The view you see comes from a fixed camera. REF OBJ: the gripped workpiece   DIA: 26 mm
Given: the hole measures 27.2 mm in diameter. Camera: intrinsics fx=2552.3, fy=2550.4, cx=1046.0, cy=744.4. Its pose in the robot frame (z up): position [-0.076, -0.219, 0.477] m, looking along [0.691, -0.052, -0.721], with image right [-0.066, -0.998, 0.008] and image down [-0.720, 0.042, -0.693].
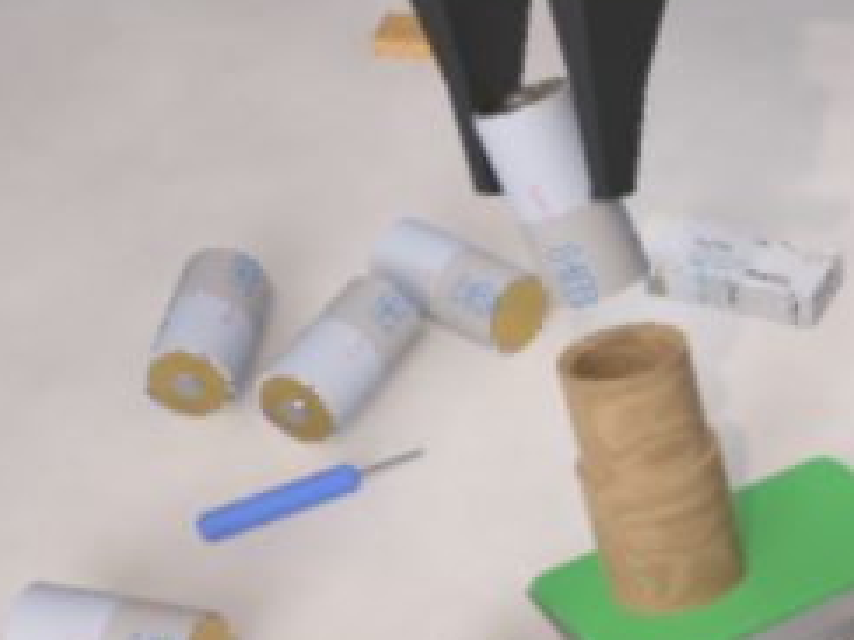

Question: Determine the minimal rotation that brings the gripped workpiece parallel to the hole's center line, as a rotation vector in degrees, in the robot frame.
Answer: [10, -5, -1]

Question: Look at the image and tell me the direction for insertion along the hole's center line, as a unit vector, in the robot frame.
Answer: [-0.21, -0.13, -0.97]

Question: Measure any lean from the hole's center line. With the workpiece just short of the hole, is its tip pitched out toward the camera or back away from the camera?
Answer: Out toward the camera

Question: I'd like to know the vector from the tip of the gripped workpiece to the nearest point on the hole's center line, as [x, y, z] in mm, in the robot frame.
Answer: [-0.3, -0.5, 0.1]

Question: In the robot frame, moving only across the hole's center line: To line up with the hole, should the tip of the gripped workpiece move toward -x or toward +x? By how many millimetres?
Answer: 0 mm

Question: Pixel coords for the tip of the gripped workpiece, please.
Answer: [603, 285]

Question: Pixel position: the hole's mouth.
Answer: [621, 352]

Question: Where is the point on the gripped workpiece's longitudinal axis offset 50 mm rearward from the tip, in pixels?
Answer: [522, 97]

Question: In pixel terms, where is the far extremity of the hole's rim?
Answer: [616, 331]

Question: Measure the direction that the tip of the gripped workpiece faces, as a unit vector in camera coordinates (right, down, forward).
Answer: [0.31, 0.83, 0.47]

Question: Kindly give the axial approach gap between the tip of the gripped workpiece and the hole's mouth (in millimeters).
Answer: 18 mm

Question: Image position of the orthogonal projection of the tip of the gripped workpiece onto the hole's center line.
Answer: [605, 286]

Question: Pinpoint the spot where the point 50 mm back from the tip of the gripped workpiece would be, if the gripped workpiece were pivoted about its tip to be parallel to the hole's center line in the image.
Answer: [555, 94]

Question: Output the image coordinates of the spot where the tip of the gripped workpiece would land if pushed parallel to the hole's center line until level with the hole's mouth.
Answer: [620, 351]

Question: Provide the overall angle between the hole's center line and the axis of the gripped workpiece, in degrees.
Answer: 12°
